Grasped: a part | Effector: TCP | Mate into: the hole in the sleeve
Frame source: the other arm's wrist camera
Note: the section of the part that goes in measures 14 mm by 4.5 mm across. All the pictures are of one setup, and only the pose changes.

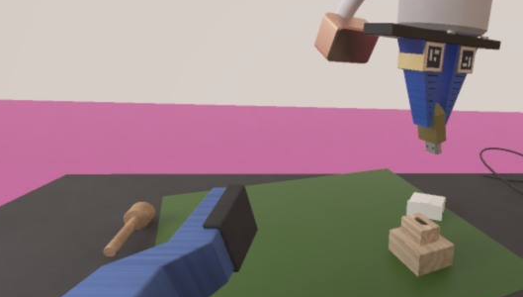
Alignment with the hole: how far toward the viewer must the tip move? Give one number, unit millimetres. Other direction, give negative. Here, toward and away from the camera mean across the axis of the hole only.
4.6

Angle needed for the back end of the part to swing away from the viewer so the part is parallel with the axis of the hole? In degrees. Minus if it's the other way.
6
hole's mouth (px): [420, 221]

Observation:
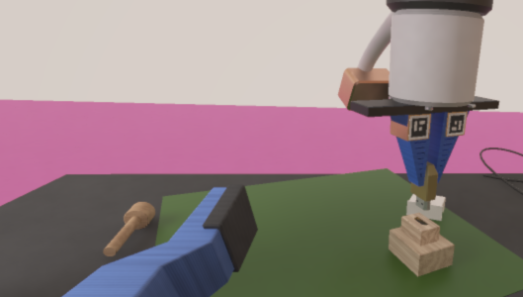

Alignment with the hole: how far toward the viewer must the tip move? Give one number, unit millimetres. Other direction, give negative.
0.0

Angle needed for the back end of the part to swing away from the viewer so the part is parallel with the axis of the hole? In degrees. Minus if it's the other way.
0
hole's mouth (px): [420, 221]

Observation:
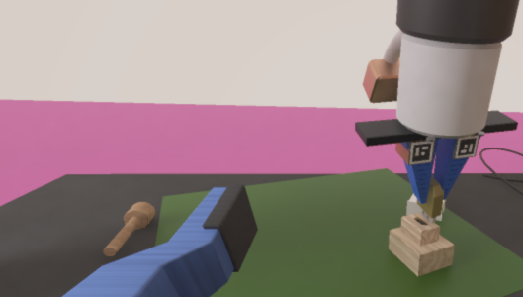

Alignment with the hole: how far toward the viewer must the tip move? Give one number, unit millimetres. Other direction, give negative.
1.6

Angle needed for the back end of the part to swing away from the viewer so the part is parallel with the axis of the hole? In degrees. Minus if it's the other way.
15
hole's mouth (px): [420, 221]

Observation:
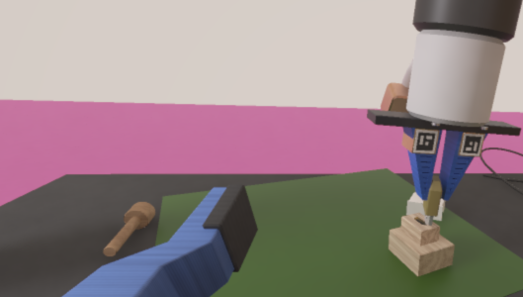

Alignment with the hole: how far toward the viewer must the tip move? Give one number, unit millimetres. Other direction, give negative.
-0.6

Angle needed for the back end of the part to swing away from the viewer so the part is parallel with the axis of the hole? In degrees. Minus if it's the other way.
-3
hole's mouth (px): [420, 221]

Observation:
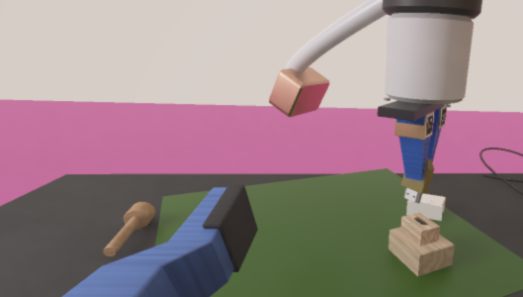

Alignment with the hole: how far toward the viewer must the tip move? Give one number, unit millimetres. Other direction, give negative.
11.7

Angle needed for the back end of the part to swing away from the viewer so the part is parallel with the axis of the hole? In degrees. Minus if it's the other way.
-9
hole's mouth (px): [420, 221]

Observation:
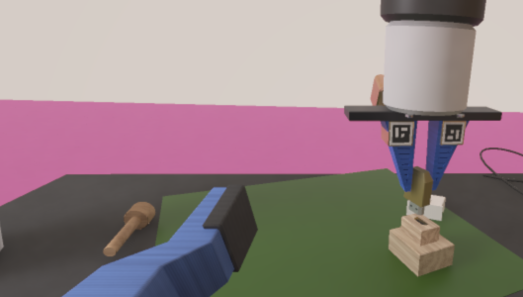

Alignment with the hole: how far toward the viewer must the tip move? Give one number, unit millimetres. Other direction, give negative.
3.5

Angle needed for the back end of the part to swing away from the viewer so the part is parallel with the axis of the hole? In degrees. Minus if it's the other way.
3
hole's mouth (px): [420, 221]

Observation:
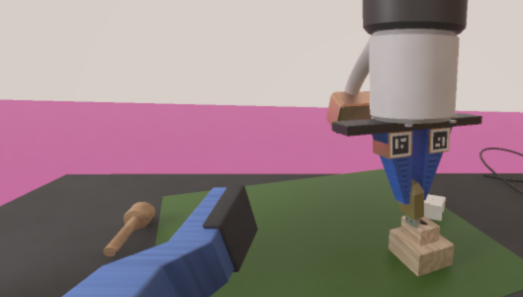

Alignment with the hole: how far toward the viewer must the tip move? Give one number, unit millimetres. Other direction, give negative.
-6.5

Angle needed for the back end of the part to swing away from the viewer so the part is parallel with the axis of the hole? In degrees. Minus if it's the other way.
3
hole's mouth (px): [420, 221]

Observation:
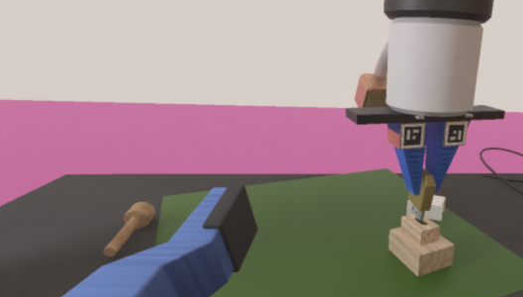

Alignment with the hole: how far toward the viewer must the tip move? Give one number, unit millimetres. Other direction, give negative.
-5.3

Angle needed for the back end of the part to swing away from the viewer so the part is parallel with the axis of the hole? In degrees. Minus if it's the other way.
2
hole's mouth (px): [420, 221]
